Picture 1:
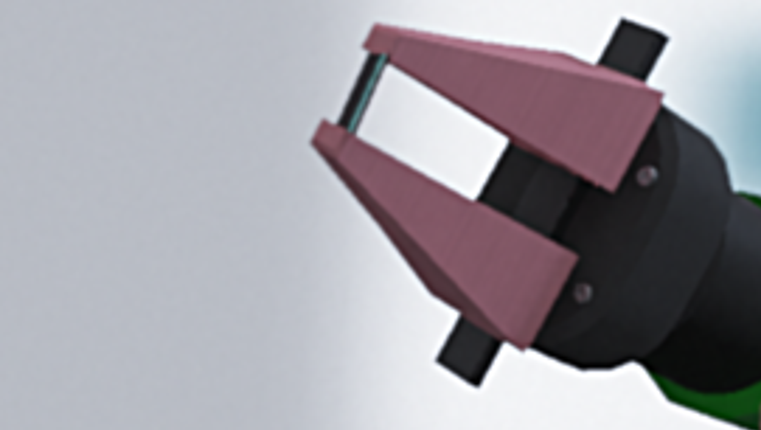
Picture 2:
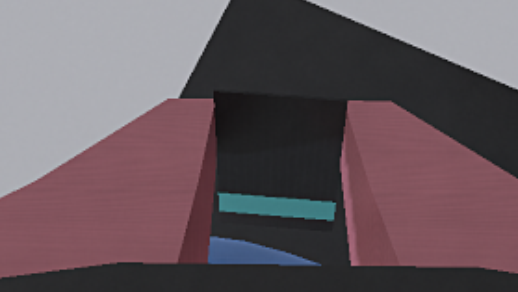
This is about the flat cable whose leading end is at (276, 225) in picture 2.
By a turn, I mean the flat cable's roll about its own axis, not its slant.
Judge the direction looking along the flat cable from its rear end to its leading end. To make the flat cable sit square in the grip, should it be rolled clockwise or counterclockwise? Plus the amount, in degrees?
4 degrees counterclockwise
